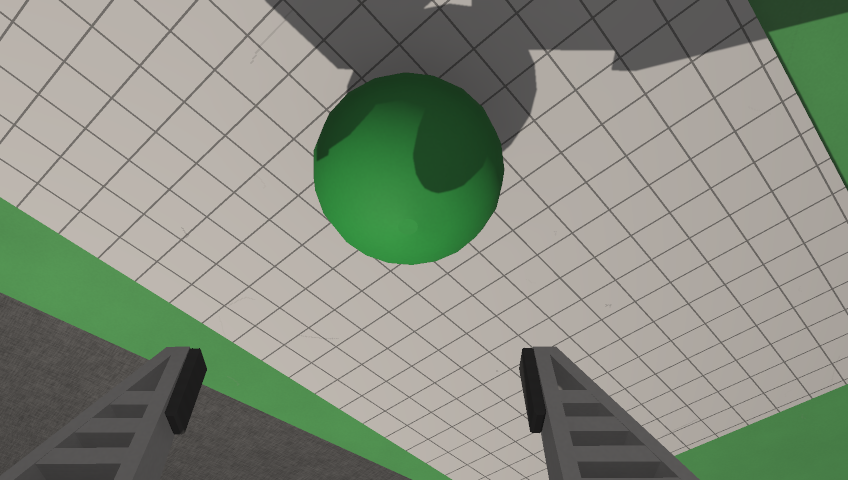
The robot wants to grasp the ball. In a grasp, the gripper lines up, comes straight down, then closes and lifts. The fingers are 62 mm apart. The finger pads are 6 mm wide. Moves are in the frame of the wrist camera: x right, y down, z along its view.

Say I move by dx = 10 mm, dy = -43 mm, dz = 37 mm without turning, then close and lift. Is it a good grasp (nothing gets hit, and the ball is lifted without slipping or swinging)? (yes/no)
yes

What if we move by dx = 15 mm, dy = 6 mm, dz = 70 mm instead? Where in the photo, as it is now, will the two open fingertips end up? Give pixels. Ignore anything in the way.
[334, 331] and [530, 331]

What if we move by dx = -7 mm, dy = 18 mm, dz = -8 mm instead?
[150, 462] and [488, 461]
